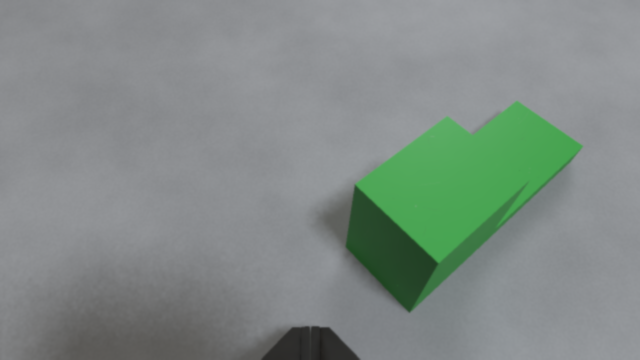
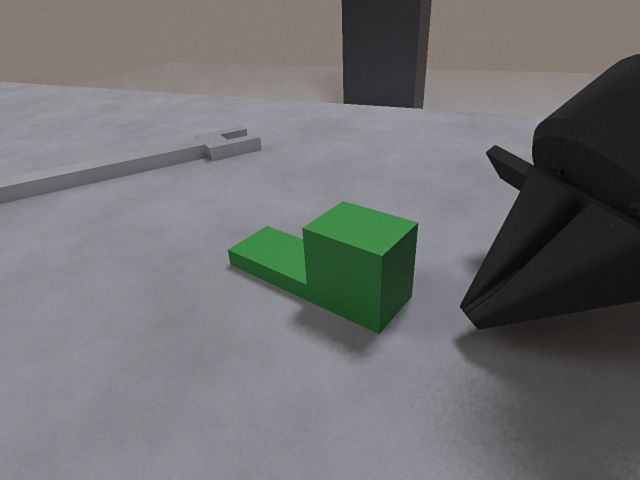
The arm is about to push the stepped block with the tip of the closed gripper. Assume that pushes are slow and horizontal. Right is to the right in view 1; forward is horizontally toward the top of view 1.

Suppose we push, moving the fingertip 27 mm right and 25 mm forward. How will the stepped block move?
It slides along with almost no turn.
